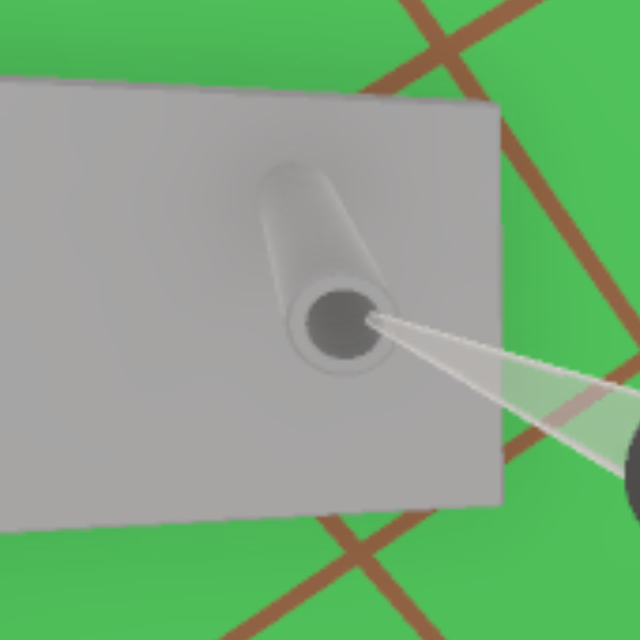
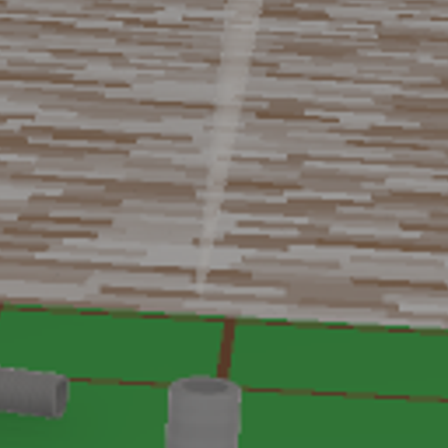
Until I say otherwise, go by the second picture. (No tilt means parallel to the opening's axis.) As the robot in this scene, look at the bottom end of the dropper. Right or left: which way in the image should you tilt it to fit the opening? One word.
right
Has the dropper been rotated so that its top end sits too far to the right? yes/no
yes
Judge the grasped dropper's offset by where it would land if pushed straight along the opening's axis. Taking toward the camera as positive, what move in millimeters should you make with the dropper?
3 mm
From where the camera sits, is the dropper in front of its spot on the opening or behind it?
behind
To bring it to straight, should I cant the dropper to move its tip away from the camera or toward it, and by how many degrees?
Tip away from the camera, 13°
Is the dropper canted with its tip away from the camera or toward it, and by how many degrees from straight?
Tip toward the camera, 13°
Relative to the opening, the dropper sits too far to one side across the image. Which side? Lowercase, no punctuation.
left
